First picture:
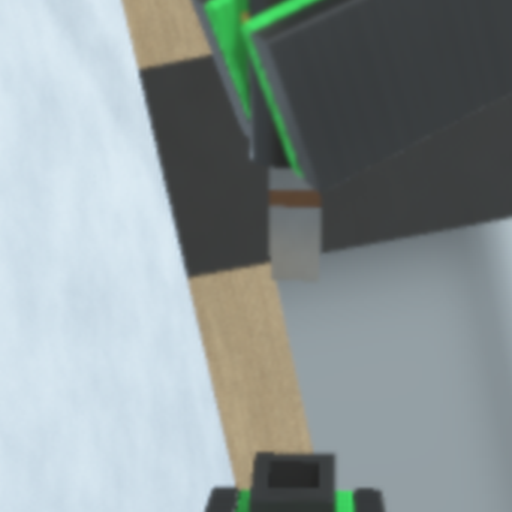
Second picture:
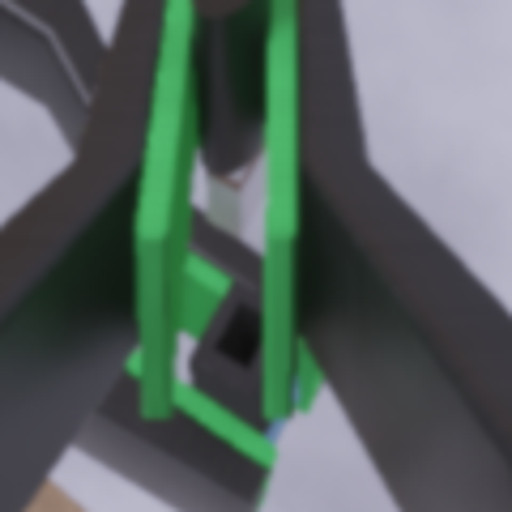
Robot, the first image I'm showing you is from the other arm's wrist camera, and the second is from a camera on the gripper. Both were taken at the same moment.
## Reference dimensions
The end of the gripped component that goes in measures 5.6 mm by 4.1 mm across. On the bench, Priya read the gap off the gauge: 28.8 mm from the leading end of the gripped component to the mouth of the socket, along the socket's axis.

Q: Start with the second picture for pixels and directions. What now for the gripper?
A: It's lined up and straight, so slide it straight in.
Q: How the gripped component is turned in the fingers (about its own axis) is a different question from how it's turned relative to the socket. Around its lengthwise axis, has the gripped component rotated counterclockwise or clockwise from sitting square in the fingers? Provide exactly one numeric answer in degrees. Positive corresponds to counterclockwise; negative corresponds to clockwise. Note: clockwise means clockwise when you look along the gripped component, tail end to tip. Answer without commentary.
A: -28
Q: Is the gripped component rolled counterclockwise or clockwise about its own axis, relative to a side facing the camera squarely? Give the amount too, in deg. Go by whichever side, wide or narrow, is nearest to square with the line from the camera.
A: Clockwise, 32 degrees
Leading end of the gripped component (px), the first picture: [295, 272]
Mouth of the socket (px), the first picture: [293, 474]
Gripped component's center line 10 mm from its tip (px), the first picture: [295, 193]
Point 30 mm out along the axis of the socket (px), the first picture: [293, 263]
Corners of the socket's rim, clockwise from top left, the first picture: [269, 461], [319, 461], [318, 487], [267, 487]
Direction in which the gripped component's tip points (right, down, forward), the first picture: [-0.02, 0.93, 0.37]
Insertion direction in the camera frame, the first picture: [-0.02, 0.93, 0.37]
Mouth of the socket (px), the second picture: [243, 334]
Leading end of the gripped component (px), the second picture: [238, 208]
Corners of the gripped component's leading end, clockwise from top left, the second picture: [235, 177], [267, 195], [241, 240], [208, 221]
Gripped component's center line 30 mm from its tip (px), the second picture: [232, 39]
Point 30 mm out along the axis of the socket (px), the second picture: [239, 199]
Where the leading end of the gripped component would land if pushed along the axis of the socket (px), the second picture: [242, 337]
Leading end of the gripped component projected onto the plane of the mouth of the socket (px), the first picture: [296, 474]
